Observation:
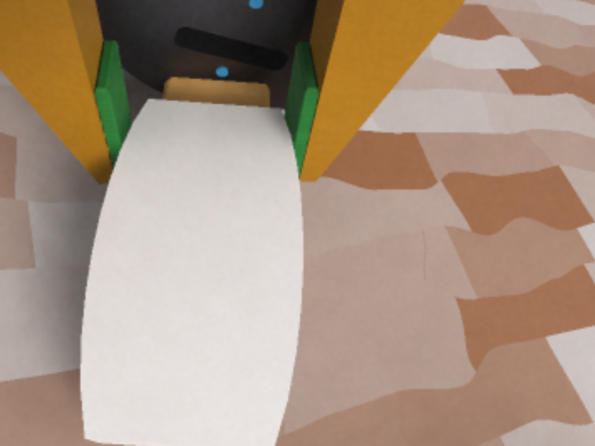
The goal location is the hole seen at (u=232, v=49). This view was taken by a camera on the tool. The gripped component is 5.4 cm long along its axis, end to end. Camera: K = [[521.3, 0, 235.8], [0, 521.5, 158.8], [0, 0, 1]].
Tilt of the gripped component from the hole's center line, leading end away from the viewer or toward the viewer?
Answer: Toward
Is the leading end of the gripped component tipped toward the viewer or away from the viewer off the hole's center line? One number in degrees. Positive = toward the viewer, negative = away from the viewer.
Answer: 3
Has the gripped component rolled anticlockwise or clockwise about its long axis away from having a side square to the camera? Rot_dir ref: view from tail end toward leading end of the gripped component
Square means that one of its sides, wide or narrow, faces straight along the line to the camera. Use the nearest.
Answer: Anticlockwise
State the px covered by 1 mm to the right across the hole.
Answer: 6.3
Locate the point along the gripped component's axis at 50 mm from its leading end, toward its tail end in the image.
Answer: [184, 411]
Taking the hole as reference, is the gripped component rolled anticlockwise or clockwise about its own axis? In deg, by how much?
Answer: Anticlockwise, 18 degrees
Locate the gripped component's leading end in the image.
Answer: [217, 86]
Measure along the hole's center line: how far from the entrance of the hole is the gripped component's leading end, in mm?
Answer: 0.9 mm
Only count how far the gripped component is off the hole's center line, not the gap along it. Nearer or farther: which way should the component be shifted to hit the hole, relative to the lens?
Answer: Nearer
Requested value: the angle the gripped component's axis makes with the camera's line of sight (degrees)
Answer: 51 degrees
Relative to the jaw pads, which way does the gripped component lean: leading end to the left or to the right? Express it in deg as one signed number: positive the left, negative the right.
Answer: -5
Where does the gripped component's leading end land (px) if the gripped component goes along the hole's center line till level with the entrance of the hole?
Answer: [217, 82]
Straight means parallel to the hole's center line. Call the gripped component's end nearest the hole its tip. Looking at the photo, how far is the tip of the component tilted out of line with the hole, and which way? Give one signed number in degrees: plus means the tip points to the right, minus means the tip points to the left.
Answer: 5°
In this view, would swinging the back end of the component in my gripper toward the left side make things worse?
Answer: Yes
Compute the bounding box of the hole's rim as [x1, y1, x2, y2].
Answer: [174, 27, 288, 70]
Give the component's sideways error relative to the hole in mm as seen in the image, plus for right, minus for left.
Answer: -2.5 mm
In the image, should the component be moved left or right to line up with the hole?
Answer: Right
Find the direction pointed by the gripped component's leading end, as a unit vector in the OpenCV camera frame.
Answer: [0.06, -0.85, 0.52]
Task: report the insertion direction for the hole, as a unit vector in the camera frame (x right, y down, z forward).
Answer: [-0.02, -0.82, 0.57]
